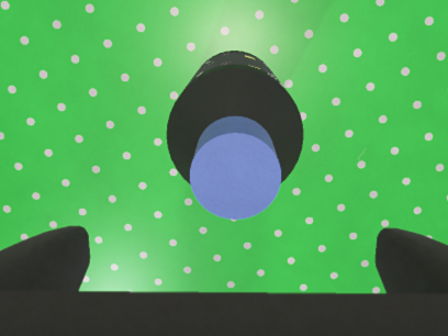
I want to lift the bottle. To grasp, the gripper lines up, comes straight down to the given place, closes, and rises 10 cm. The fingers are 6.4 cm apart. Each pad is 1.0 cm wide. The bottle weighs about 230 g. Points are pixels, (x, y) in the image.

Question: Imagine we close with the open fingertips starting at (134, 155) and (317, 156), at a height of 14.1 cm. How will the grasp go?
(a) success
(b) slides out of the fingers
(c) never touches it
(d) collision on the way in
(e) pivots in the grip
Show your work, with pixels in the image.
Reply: Way in: clear.
The fingers overlap it by 2.0 cm from their tips.
Width at the pads: 2.8 cm
Once gripped, the pads press on it head-on.
Weight: about 230 g
Center of mass: (234, 114), 0.0 cm horizontally from the middle of where it's gripped
The pads can hold that.
Answer: a
